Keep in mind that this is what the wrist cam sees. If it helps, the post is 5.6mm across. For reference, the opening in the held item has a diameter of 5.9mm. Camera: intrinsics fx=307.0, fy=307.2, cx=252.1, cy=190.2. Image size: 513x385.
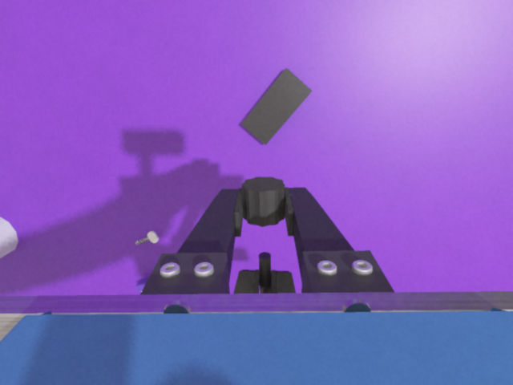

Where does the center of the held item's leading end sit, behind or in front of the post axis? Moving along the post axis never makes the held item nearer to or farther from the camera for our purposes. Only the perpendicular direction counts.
in front
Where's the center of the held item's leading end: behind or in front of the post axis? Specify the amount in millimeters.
2.7 mm in front
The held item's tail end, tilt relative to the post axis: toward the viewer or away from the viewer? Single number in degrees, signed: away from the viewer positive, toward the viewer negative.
0
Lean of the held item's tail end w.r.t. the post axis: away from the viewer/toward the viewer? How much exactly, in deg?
0 deg
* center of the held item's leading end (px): x=263, y=217
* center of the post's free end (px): x=264, y=255
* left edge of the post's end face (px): x=258, y=255
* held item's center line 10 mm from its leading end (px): x=263, y=195
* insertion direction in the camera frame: [0.03, 0.93, 0.37]
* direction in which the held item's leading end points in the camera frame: [0.03, 0.93, 0.37]
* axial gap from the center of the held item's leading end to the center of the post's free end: 20.8 mm
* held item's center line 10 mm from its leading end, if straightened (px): x=263, y=195
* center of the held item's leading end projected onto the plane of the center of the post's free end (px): x=264, y=258
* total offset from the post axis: 2.7 mm
